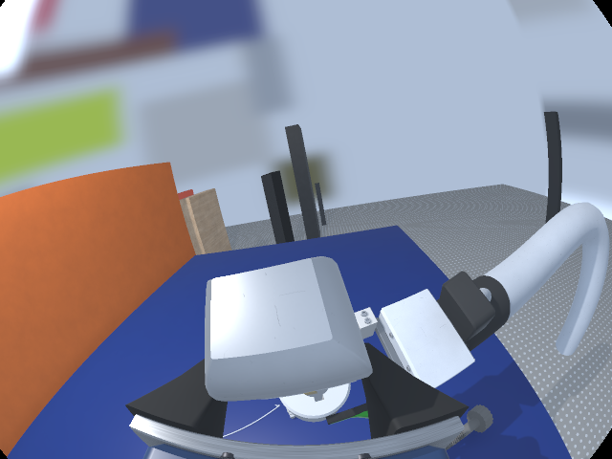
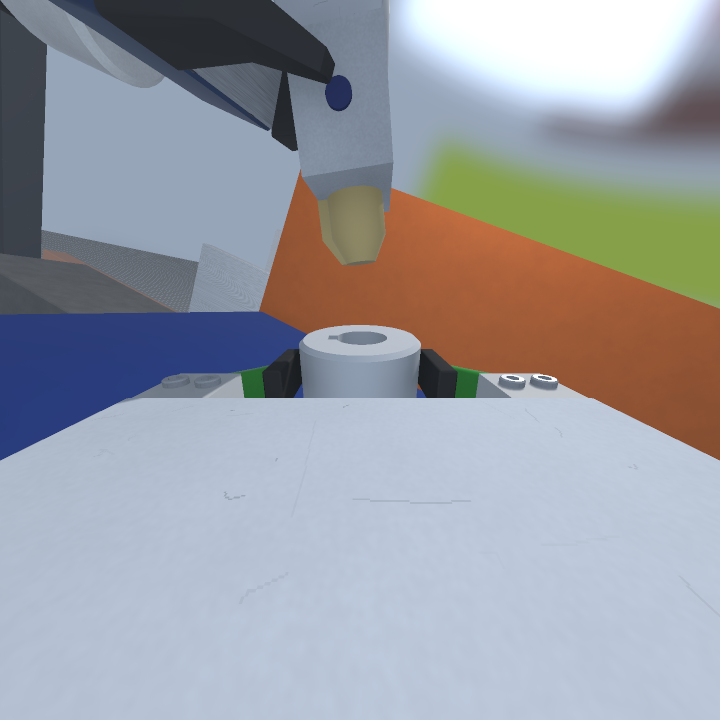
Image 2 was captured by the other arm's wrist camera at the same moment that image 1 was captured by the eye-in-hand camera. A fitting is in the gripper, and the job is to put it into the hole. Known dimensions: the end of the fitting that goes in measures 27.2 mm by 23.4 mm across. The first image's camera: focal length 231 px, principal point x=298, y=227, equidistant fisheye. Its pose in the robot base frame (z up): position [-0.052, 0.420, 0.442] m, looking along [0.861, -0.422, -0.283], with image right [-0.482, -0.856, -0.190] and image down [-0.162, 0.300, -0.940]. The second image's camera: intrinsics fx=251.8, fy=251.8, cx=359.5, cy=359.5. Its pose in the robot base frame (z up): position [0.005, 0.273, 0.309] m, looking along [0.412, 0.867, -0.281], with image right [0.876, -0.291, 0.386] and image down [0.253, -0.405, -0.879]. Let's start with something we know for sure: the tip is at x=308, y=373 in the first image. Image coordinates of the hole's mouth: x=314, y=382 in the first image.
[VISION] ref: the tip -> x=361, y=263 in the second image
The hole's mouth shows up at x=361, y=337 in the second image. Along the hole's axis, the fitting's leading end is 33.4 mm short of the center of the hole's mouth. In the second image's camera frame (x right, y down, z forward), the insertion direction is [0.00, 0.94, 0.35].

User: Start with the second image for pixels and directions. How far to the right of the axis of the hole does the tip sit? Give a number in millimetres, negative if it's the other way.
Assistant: 0
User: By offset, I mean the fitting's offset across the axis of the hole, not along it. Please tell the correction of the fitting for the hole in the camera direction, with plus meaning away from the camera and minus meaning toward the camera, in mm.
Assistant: -3 mm
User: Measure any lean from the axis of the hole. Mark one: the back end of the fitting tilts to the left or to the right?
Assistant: left
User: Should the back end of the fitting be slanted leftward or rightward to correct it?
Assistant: It should be slanted rightward.
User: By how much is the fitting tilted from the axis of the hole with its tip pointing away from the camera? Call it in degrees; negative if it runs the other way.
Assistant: -6
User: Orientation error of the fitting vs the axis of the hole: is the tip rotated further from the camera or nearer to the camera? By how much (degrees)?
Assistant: Nearer, 6°
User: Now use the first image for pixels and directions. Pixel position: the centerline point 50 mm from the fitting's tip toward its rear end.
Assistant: x=298, y=358
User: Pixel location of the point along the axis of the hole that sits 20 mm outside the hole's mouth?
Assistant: x=313, y=376
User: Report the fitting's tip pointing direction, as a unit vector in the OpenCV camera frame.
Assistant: [0.13, 0.69, 0.71]
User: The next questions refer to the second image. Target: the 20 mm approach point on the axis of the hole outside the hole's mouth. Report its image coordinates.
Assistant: x=361, y=294
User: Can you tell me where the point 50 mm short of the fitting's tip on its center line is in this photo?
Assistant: x=348, y=130
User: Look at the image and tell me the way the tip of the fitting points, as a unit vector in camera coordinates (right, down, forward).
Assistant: [0.11, 0.96, 0.24]
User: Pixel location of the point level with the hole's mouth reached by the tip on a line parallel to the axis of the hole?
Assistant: x=361, y=335
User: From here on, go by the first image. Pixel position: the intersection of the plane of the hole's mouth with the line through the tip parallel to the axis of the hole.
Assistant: x=309, y=383
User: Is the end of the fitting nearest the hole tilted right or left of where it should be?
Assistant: right
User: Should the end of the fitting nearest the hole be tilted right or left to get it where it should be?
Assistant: left
